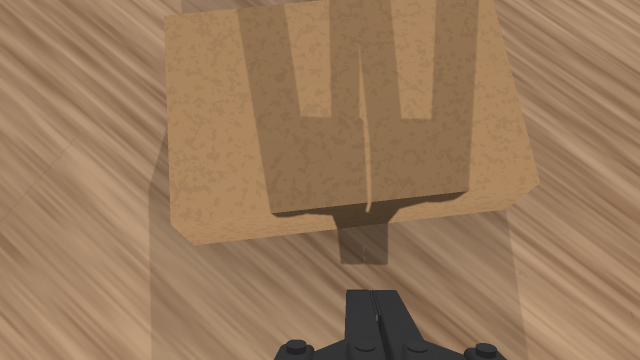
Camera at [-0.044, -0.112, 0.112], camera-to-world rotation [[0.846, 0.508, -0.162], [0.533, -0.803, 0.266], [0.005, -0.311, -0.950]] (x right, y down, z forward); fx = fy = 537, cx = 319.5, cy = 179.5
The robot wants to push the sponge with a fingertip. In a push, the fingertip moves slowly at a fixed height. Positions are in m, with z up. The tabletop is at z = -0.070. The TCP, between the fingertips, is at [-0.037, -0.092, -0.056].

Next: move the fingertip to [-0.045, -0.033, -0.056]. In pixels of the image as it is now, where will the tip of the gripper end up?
[439, 145]

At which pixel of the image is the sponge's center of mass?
[340, 115]

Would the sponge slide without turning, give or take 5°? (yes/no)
no
